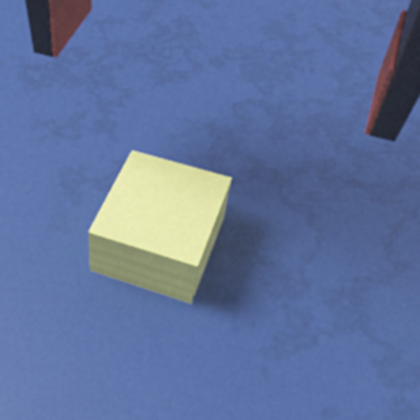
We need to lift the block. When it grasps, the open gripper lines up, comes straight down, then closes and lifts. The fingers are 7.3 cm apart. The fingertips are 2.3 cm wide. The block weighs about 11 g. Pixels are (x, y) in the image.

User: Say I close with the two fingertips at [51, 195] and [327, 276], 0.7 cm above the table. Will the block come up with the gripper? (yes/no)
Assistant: yes
